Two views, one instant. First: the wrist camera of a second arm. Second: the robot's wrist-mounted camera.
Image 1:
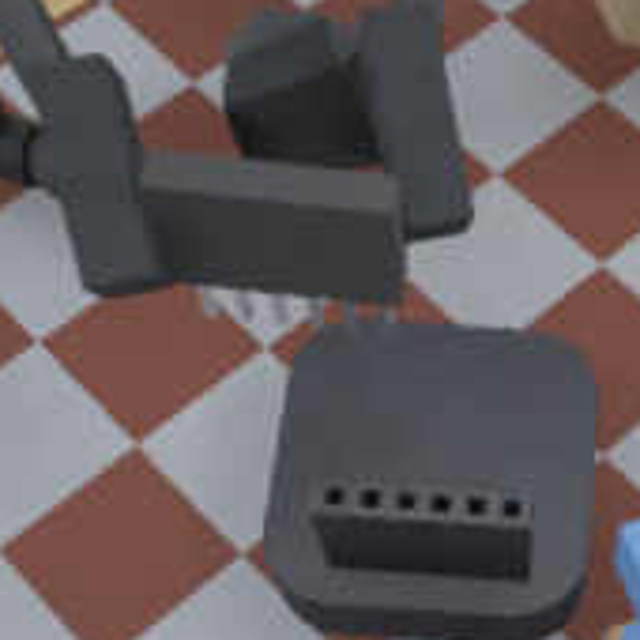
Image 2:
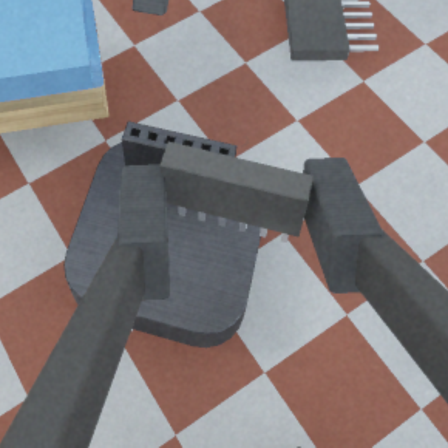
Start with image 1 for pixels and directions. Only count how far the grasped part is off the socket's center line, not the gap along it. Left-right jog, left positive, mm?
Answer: -11.7 mm
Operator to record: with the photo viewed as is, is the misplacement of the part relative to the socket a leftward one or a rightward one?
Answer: Leftward
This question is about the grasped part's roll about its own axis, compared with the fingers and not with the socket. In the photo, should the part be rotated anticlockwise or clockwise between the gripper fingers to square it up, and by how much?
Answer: It should be rotated 19° anticlockwise between the fingers.
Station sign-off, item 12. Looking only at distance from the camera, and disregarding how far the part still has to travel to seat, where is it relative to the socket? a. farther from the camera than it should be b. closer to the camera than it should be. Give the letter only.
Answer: a
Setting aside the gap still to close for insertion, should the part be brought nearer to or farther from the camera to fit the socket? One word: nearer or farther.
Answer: nearer
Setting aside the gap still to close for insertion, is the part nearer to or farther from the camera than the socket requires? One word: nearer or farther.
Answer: farther
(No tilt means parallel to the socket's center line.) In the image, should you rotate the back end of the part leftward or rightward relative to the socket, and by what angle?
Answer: Leftward, 2°
